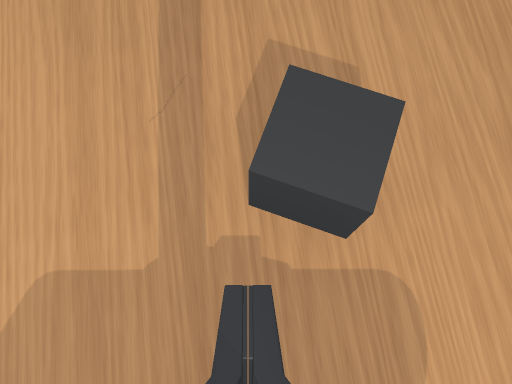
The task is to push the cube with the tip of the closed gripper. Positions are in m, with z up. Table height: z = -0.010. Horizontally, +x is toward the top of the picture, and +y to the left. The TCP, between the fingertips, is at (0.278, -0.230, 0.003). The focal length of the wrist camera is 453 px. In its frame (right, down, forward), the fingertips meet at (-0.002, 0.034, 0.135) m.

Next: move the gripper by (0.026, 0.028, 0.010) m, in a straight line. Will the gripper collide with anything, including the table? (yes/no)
no

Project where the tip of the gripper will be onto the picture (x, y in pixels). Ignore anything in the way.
(151, 213)
